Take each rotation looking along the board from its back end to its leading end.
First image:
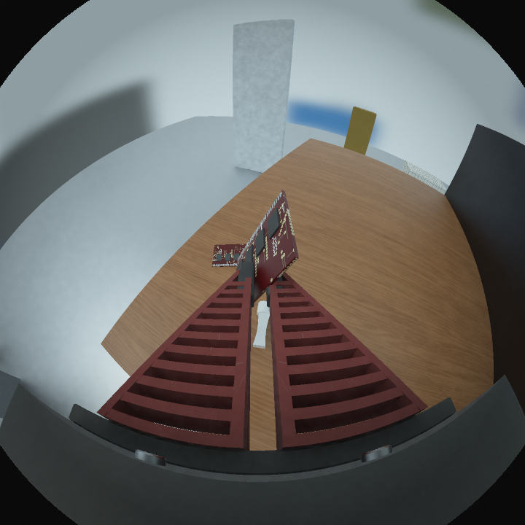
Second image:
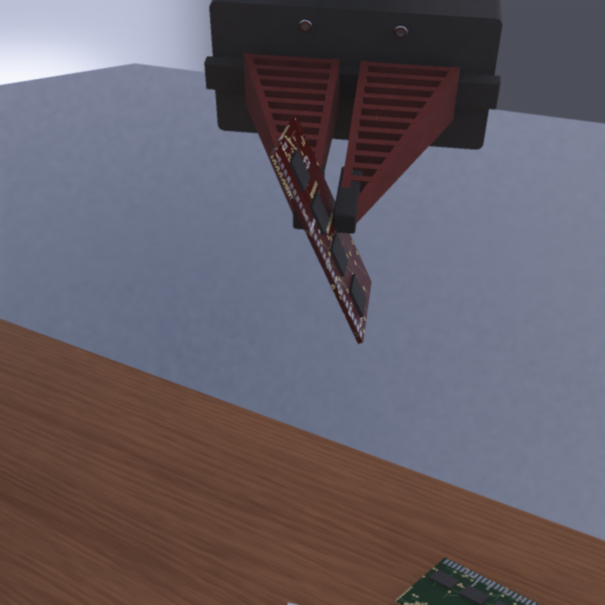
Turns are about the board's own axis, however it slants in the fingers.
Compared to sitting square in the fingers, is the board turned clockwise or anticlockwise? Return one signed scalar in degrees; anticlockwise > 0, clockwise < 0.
-27.2
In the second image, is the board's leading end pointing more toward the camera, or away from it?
Toward
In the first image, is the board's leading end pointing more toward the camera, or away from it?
Away
